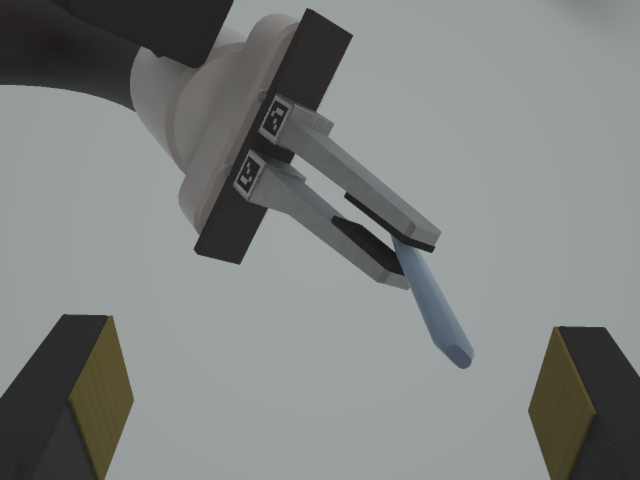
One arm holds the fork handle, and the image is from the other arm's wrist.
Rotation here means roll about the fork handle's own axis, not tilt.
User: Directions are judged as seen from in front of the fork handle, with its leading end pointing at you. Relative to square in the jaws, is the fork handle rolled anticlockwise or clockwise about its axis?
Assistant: clockwise

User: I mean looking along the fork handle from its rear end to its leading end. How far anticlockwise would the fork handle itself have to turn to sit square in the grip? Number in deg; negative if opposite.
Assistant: -20

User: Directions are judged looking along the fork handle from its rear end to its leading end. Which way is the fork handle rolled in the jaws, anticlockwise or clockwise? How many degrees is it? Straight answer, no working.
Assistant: 20° anticlockwise
